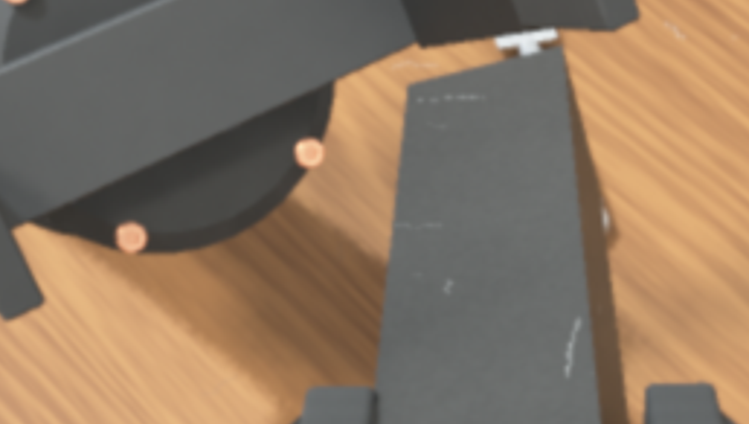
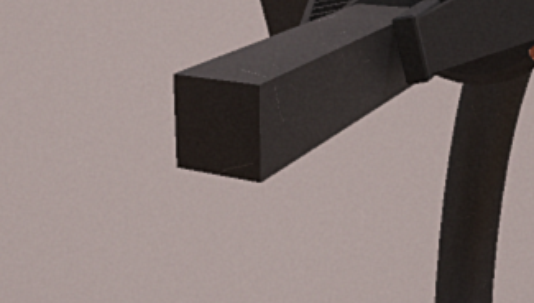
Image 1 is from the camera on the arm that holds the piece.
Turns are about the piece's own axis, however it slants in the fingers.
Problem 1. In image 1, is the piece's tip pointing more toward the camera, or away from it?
Away
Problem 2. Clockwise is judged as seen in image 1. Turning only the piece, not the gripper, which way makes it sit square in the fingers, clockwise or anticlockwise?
Clockwise
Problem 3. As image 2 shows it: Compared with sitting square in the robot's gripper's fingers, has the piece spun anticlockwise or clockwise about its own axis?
Clockwise
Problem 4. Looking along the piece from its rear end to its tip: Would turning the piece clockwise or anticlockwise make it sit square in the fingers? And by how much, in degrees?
Clockwise, 14.1°
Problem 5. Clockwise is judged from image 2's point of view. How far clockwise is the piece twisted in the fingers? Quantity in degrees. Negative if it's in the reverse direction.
+14.1
